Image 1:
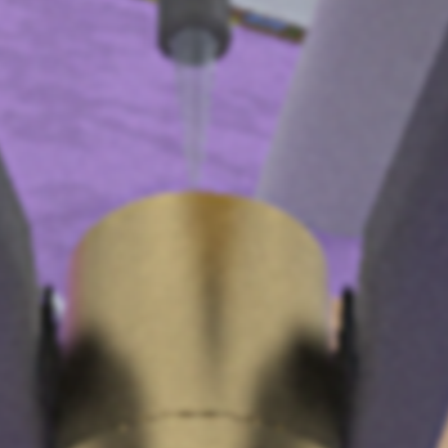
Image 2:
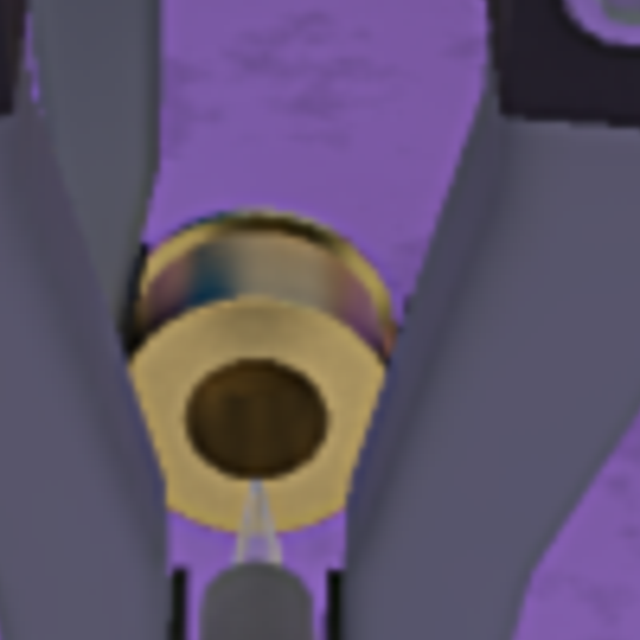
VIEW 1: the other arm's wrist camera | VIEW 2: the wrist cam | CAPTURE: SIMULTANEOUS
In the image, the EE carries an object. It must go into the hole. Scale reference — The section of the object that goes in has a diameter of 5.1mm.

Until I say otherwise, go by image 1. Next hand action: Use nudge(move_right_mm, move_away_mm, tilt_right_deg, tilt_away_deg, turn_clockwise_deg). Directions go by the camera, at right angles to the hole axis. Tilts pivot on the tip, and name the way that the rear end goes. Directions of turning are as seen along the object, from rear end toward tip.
nudge(0.3, -1.3, 0, 0, 0)
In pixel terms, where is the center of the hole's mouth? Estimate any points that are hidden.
[197, 278]
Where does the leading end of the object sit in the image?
[194, 189]
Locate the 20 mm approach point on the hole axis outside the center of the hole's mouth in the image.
[197, 157]
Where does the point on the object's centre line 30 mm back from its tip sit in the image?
[193, 38]
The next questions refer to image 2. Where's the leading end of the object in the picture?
[257, 484]
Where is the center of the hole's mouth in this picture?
[256, 420]
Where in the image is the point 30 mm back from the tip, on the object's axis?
[256, 610]
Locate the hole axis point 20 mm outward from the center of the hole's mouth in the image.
[256, 486]
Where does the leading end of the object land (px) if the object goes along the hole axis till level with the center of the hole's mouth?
[257, 432]
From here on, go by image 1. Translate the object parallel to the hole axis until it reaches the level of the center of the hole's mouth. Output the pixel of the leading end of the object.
[193, 286]
